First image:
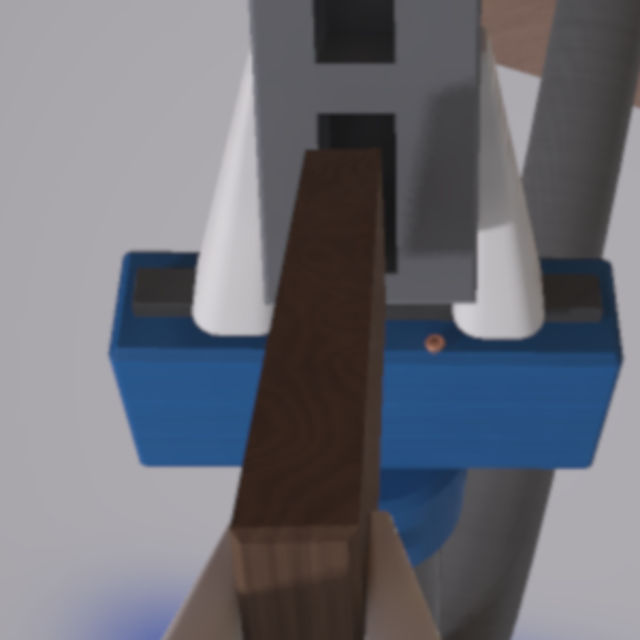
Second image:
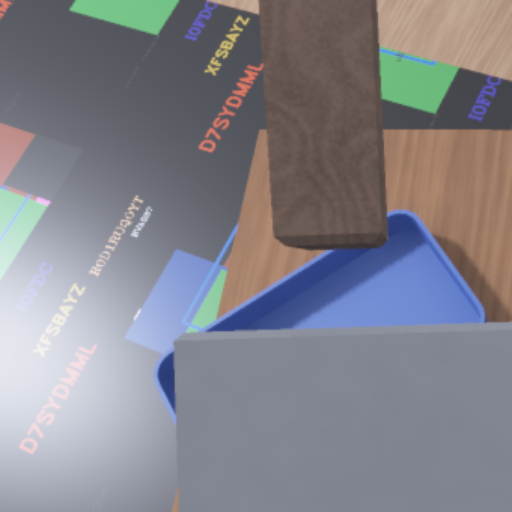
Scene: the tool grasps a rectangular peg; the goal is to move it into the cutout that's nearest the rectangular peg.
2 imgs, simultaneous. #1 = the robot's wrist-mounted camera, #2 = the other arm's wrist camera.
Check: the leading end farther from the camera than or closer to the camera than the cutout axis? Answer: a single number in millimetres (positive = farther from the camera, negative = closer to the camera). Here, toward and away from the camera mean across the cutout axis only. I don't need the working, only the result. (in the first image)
2.4
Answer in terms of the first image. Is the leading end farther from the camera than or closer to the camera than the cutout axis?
farther
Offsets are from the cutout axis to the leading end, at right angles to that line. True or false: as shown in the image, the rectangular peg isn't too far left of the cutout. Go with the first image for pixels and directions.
False
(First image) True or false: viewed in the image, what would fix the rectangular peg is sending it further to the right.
True
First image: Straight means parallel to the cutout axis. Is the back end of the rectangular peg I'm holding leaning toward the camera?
No.
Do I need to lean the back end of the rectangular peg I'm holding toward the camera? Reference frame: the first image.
Yes.
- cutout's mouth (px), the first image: [357, 195]
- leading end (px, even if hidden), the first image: [347, 224]
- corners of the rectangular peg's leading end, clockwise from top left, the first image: [312, 153], [374, 152], [379, 291], [321, 292]
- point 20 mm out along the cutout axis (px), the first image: [354, 224]
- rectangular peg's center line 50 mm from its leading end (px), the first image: [333, 359]
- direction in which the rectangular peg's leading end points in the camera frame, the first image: [-0.04, -0.50, 0.86]
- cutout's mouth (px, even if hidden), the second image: [354, 338]
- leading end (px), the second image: [338, 247]
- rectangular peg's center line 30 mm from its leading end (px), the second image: [326, 25]
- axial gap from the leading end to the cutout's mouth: 12.8 mm
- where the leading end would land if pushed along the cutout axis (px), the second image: [341, 337]
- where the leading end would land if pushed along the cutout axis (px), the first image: [349, 206]
